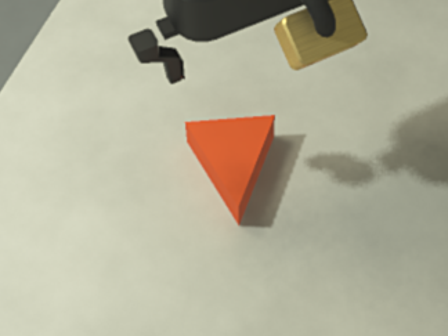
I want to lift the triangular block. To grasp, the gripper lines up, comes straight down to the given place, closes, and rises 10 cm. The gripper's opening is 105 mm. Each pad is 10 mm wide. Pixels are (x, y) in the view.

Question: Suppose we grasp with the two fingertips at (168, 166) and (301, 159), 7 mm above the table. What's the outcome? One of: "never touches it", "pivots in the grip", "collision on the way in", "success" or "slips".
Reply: success
